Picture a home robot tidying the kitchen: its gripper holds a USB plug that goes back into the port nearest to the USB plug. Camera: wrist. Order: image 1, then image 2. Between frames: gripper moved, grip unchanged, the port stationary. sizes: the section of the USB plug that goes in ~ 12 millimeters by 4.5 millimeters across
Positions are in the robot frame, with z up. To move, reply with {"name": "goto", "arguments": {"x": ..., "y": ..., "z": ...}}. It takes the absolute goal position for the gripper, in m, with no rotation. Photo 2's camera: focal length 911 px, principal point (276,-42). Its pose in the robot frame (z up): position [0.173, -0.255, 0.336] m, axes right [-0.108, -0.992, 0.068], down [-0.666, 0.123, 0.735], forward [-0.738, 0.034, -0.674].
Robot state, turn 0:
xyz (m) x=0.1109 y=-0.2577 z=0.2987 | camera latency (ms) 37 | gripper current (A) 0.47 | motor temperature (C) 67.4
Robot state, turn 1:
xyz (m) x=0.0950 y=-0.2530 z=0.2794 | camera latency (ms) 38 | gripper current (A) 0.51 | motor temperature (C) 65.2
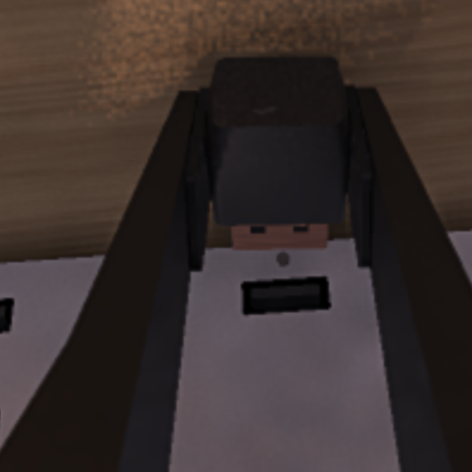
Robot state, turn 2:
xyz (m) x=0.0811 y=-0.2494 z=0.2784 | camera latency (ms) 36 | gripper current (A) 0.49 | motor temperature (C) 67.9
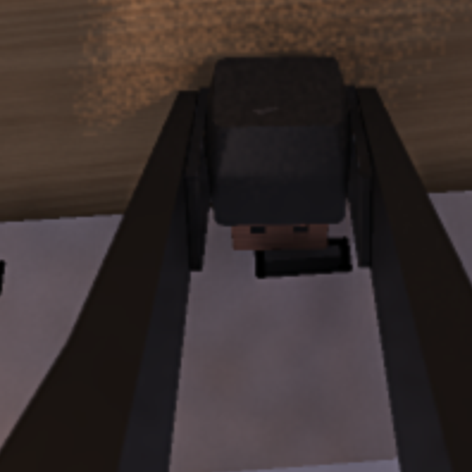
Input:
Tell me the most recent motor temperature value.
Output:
67.9 C
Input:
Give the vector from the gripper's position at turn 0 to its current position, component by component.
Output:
x=-0.0298 y=0.0083 z=-0.0203
